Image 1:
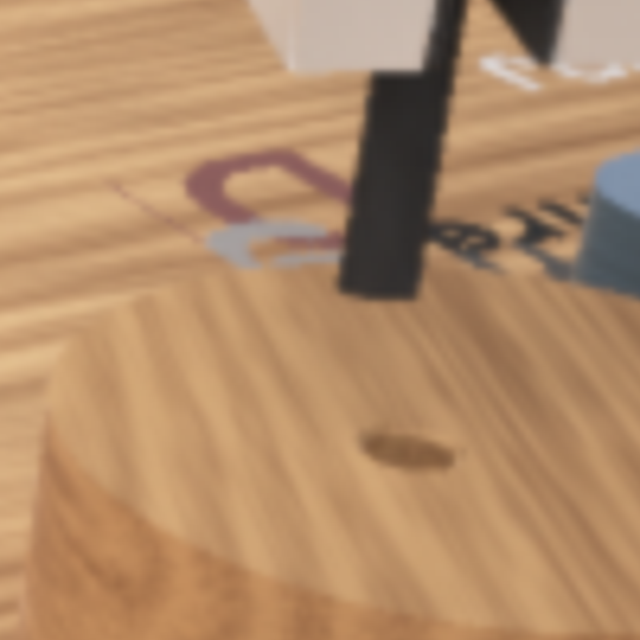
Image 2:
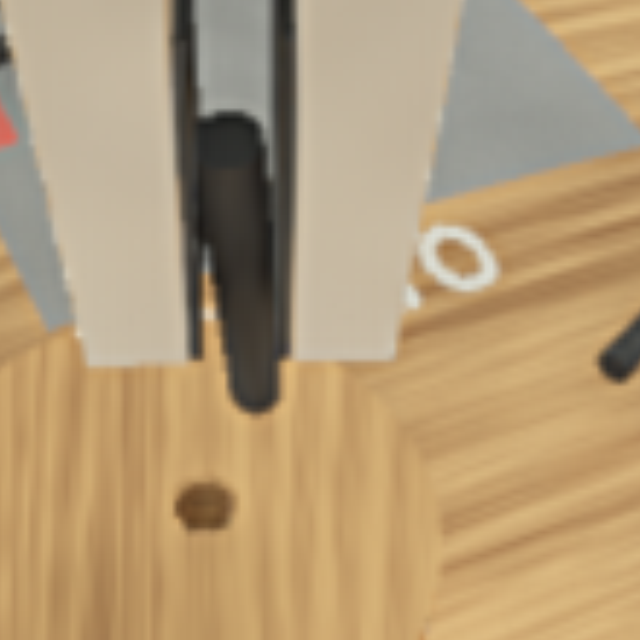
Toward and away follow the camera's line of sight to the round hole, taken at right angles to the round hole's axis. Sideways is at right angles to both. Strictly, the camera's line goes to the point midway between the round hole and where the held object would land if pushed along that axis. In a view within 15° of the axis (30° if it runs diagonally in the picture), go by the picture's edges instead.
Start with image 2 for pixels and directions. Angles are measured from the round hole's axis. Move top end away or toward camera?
away

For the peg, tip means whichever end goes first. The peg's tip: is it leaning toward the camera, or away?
away

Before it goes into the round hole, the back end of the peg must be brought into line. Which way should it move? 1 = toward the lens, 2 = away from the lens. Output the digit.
2

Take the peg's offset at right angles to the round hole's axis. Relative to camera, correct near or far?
Near

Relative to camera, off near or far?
Far

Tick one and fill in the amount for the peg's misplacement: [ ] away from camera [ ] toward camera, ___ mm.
Away from camera, 3.7 mm

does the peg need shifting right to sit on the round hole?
no

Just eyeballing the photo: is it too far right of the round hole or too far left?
It's too far right.

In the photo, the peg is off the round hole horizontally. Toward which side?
The right side

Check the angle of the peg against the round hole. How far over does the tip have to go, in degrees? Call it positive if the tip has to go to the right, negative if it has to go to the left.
-3°

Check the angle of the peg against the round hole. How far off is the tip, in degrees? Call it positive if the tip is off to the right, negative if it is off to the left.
+3°

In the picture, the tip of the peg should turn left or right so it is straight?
left
